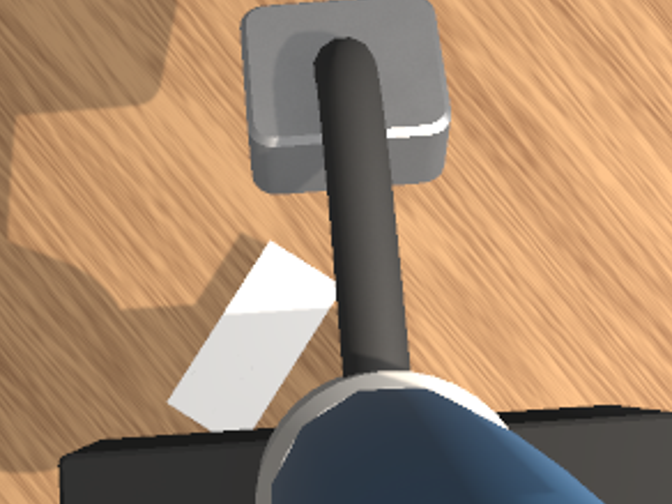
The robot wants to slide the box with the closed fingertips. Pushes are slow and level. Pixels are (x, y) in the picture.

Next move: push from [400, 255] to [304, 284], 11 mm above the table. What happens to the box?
It slides, and turns counterclockwise by about 10° (seen from above).

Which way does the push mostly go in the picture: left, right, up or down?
left
